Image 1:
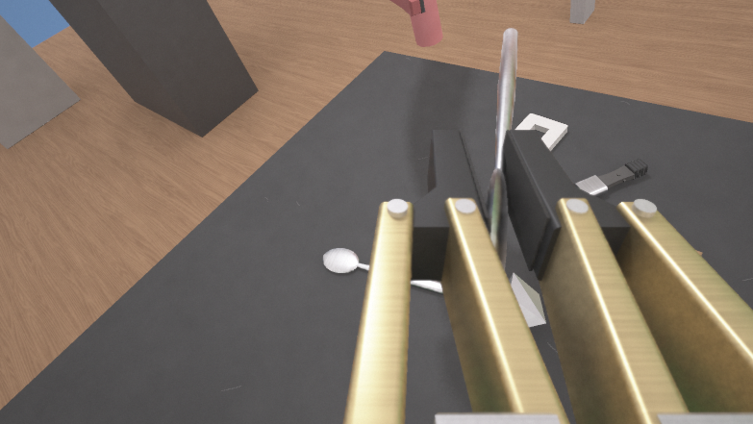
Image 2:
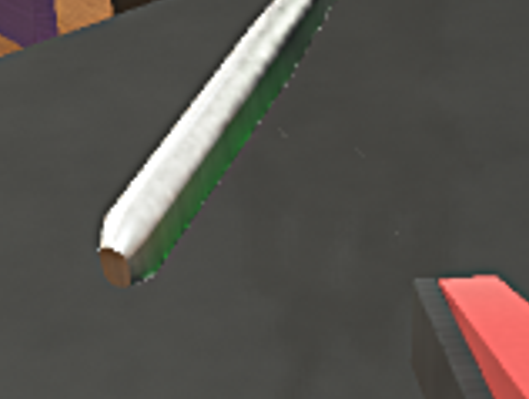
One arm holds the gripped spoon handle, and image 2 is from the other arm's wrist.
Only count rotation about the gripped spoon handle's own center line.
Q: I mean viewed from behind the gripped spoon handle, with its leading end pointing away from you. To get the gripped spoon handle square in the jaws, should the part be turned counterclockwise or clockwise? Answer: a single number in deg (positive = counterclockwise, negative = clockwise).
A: -11.6
